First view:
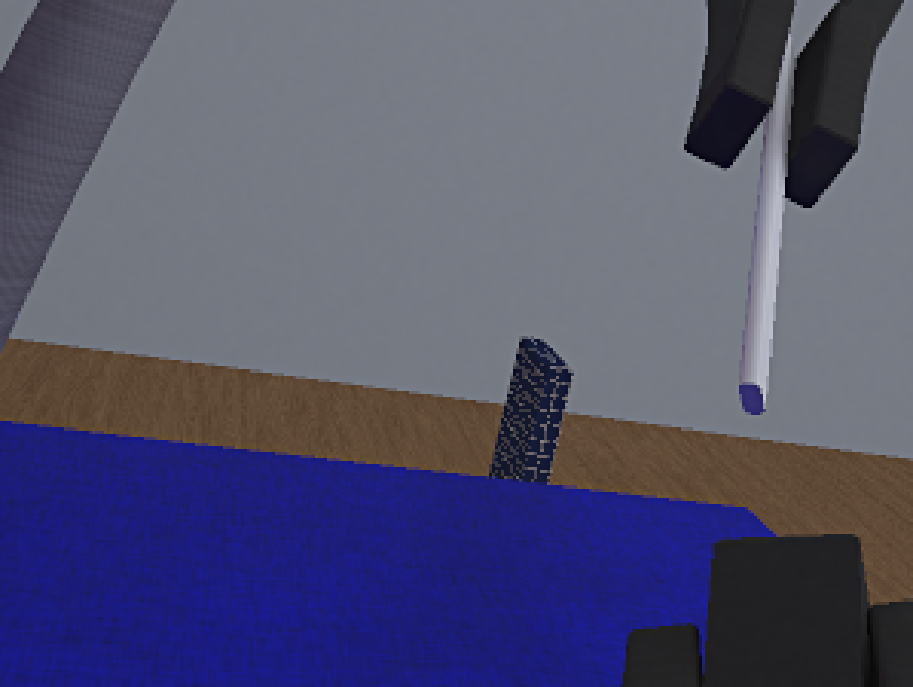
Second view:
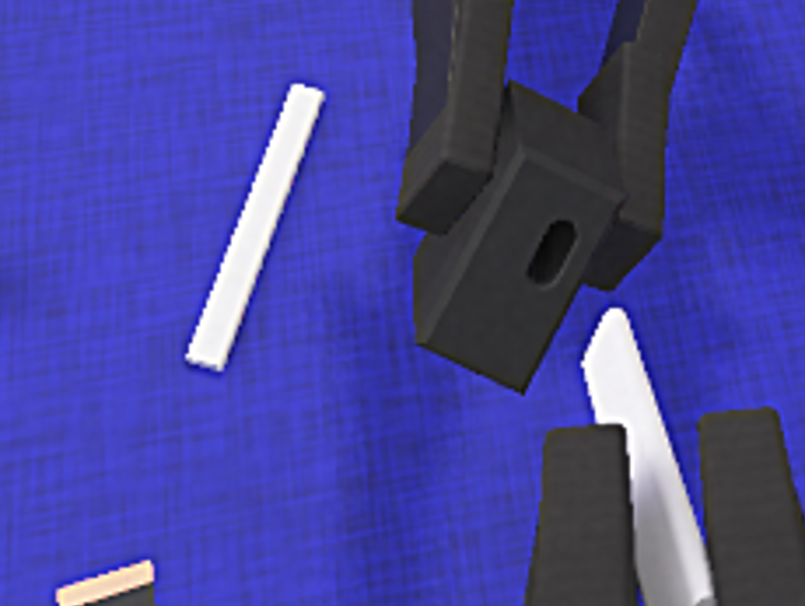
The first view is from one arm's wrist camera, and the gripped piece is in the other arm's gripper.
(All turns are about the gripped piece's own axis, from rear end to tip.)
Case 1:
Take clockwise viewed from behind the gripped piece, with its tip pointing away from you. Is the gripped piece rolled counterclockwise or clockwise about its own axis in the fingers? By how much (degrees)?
Clockwise, 32°
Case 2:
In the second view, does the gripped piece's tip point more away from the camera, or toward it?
Away
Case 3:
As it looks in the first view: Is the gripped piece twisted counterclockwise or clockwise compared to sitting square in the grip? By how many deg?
Counterclockwise, 32°
